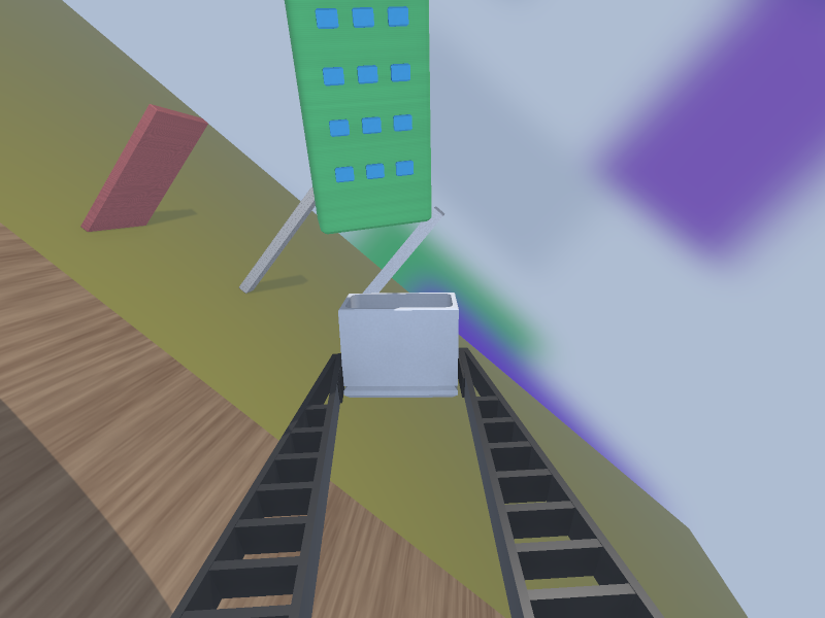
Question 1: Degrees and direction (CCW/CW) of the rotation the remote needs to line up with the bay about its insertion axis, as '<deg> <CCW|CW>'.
16.7 CW
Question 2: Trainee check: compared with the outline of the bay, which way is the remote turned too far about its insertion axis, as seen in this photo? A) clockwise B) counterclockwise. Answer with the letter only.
B
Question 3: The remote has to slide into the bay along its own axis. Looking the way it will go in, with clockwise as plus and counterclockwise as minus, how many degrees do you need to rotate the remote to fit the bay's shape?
+16.7°
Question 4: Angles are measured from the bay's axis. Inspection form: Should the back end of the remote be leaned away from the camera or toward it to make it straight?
The back end should be leaned 13.6° away from the camera.
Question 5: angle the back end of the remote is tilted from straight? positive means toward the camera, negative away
+13.6°
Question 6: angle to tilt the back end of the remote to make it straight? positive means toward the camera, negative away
-13.6°
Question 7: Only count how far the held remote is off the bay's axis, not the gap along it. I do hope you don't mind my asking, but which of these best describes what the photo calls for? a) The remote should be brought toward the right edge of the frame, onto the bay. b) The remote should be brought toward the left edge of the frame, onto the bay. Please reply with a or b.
a
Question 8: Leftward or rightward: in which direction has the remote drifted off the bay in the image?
Leftward
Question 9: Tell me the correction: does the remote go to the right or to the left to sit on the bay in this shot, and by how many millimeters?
To the right, 7 millimeters
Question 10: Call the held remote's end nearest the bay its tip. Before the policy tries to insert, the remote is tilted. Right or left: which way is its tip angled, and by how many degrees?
Right, 1.8 degrees
